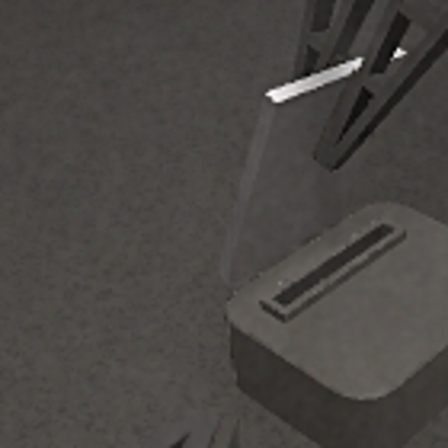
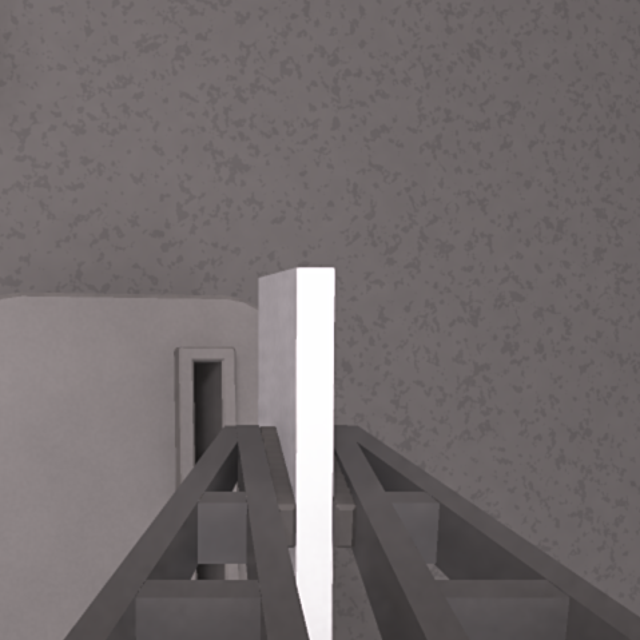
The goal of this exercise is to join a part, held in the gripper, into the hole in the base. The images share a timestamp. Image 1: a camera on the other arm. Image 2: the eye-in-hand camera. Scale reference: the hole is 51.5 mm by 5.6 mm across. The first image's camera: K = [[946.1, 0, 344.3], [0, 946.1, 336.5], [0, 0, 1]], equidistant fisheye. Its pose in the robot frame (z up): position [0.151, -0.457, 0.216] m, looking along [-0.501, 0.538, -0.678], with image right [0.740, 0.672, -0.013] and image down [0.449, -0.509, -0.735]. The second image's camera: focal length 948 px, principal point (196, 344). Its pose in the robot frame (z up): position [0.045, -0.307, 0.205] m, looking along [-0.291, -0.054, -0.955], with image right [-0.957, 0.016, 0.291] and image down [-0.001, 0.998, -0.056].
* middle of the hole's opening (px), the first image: (336, 261)
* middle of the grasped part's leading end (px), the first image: (282, 244)
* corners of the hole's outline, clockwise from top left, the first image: (271, 297), (382, 222), (396, 228), (284, 305)
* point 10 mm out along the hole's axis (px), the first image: (335, 235)
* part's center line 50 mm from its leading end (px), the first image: (325, 115)
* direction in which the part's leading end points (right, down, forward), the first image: [-0.27, 0.62, 0.73]
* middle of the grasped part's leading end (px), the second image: (269, 416)
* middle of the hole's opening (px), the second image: (210, 497)
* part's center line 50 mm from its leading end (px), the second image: (299, 466)
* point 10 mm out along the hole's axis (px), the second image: (227, 502)
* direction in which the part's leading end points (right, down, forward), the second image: [0.00, -0.05, 1.00]
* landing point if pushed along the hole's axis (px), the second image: (248, 415)
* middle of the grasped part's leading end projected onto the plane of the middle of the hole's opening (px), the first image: (284, 274)

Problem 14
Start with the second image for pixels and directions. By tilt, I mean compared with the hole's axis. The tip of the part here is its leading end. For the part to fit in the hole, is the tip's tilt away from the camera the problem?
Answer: Yes

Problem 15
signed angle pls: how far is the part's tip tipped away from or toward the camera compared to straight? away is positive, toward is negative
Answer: +15.6°

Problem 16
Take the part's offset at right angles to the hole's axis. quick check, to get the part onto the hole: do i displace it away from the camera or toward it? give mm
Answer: toward the camera, 4.8 mm

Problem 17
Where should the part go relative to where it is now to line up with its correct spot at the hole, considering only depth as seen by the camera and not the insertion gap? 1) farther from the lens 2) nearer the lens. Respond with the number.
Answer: 2

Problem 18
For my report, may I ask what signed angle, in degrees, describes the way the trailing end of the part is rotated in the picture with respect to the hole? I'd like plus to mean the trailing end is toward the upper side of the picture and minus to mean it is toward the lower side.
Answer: -9.2°

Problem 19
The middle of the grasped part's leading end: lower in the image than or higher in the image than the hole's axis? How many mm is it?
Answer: higher, 16.5 mm

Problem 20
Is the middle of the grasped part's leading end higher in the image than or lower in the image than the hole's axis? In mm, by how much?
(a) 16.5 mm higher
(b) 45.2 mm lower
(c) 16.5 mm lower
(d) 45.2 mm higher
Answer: a

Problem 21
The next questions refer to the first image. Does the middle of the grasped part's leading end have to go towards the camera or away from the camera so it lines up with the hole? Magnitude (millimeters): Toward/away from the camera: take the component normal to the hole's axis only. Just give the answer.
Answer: away, 5.1 mm

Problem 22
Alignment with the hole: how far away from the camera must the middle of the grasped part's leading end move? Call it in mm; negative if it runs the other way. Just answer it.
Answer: +5.1
